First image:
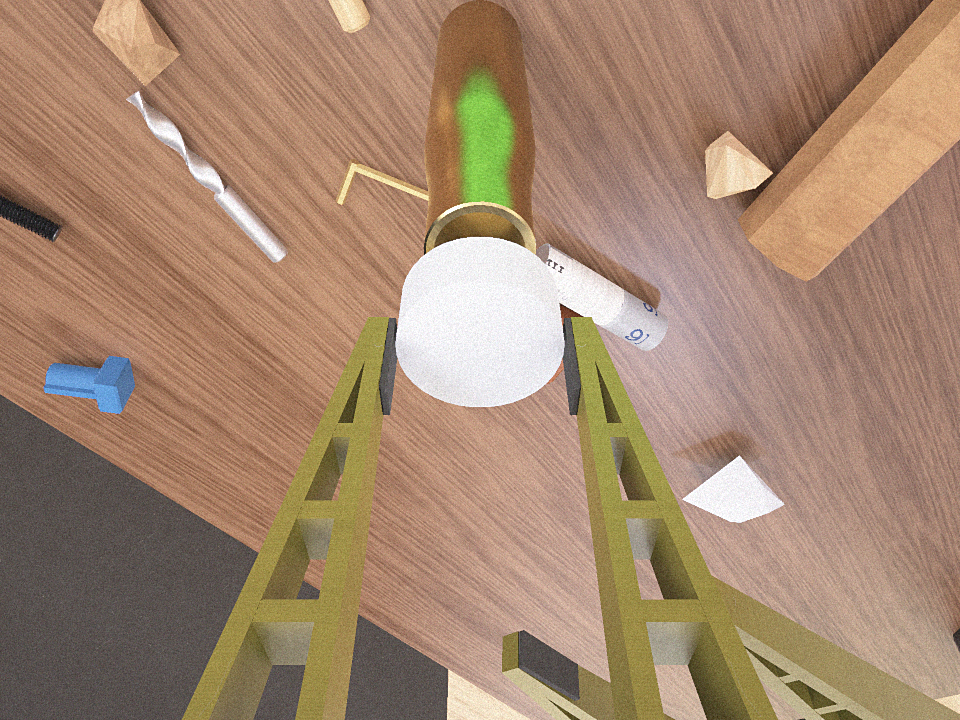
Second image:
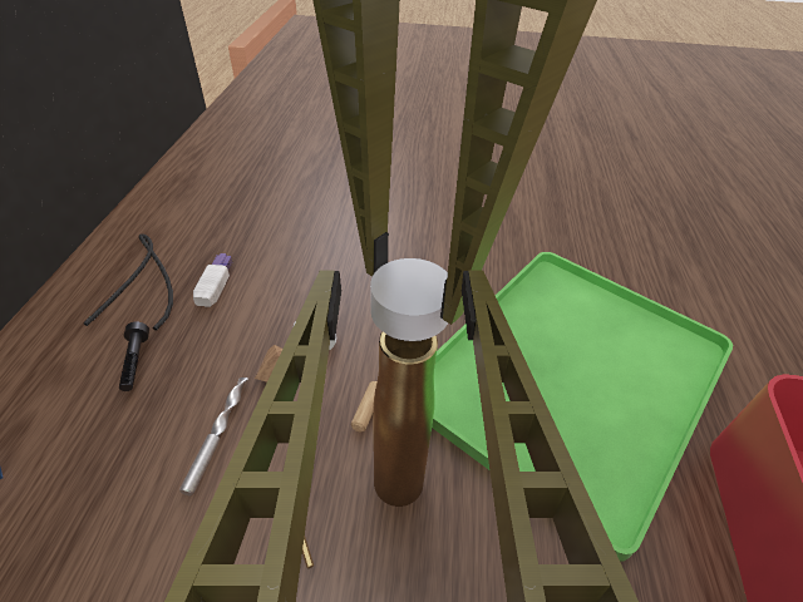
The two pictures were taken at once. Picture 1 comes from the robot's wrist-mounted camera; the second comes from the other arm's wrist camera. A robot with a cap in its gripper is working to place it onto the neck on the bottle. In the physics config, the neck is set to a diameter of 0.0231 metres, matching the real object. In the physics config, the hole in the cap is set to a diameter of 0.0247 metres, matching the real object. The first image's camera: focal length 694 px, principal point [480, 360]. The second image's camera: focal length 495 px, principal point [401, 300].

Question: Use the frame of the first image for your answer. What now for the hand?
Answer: It's lined up and straight, so push it straight on.
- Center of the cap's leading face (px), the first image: [480, 302]
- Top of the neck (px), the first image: [479, 252]
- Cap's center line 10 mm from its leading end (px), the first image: [480, 337]
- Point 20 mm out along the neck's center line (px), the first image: [479, 314]
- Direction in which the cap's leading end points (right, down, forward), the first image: [0.00, -0.68, 0.73]
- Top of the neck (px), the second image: [408, 340]
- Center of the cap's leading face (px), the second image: [410, 311]
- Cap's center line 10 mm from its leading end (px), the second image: [411, 291]
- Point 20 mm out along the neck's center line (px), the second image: [411, 304]
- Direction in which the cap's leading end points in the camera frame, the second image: [-0.04, 0.71, 0.70]
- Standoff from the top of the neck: 16 mm
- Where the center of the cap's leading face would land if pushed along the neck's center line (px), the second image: [408, 340]
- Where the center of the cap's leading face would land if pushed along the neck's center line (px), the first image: [480, 253]

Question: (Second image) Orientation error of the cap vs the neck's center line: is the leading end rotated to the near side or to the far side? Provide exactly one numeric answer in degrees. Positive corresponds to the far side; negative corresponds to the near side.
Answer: 0
